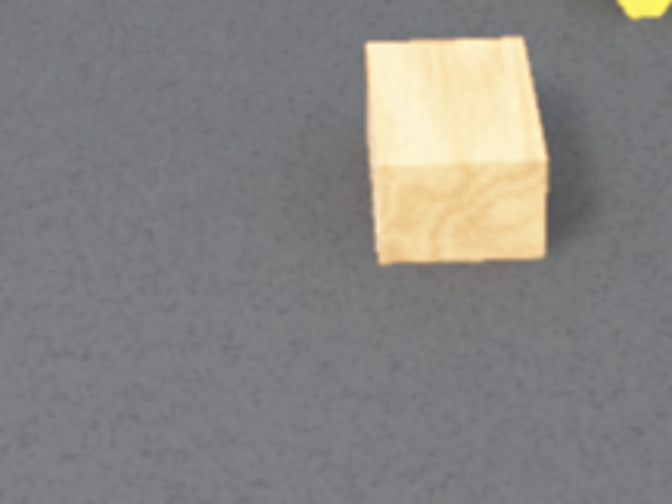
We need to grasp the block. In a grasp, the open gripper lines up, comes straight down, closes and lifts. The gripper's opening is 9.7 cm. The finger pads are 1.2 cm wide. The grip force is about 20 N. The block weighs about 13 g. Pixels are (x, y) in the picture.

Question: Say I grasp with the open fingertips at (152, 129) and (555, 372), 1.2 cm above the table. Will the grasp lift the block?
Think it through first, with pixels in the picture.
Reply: Way in: clear.
Between the pads: nothing. They close 0.7 cm to the side of it.
Answer: No.
